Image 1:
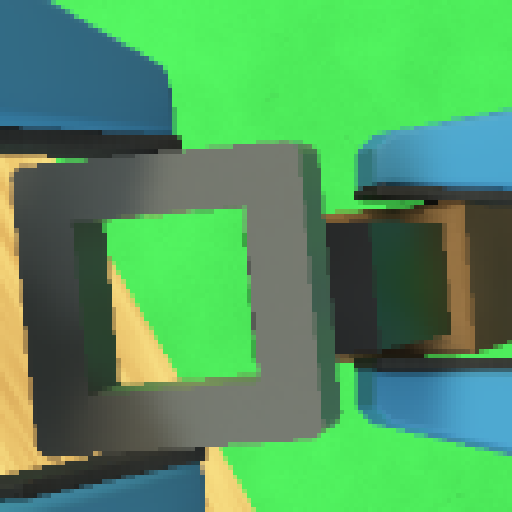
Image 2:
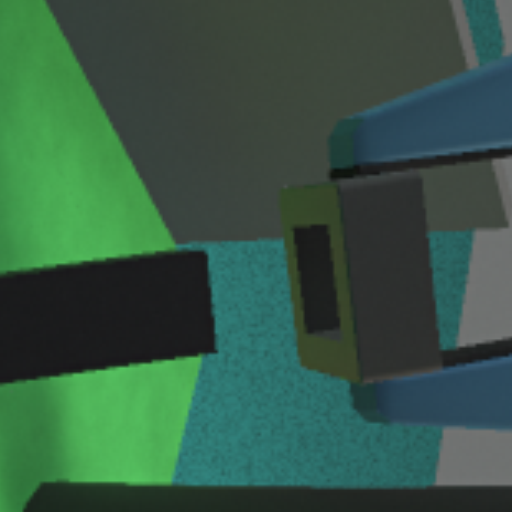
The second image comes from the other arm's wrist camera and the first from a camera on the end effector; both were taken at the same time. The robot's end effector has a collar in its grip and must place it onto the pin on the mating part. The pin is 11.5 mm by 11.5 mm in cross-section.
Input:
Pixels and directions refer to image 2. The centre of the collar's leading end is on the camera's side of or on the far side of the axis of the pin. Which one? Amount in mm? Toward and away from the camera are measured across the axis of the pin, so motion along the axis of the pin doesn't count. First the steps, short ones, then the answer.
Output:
Image 2: leading end at (316, 282), pin at (195, 299)
Image 1: leading end at (192, 296), pin at (311, 290)
Let g be the gap along the axis, d the offset away from image 2's camera, and s the offset downward in image 2
s ≈ -0.1 mm
In image 2 it looks 14.4 mm out along the axis: 0.95 g - 0.3 d = 14.4
In image 1 it looks 9.7 mm out along the axis: 0.24 g + 0.97 d - 0.08 s = 9.7
Solving: g = 17.0 mm, d = 5.8 mm
Answer: far side, 5.8 mm
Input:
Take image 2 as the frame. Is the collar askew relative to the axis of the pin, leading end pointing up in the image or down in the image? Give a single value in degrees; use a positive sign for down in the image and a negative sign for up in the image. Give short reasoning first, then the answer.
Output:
Leading end at (316, 282)
10 mm back along its center line: (397, 268)
If it were straight, that would be at (394, 271)
The difference has a component of 1.9 px up in the image
At about 8.34 px/mm, that's 1.9 / 8.34 = 0.2 mm
Its rear end leans asin(0.2 / 10) = 1° that way, so its leading end points down in the image
Answer: 1
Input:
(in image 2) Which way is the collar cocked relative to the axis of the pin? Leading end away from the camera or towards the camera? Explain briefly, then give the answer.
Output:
Leading end at (316, 282)
10 mm back along its center line: (397, 268)
If it were straight, that would be at (394, 271)
The difference has a component of 2.8 px towards the camera
At about 3.65 px/mm, that's 2.8 / 3.65 = 0.8 mm
Its rear end leans asin(0.8 / 10) = 5° that way, so its leading end points away from the camera
Answer: away
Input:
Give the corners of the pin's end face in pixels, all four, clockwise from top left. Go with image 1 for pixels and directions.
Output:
(244, 231), (369, 220), (380, 350), (254, 359)
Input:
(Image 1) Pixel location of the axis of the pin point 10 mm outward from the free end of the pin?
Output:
(283, 293)
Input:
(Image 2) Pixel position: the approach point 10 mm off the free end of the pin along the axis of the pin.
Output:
(279, 288)
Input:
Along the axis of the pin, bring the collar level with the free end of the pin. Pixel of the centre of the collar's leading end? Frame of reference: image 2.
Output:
(180, 300)
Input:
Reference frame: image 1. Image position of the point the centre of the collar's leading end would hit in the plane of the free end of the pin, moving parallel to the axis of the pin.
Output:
(248, 291)
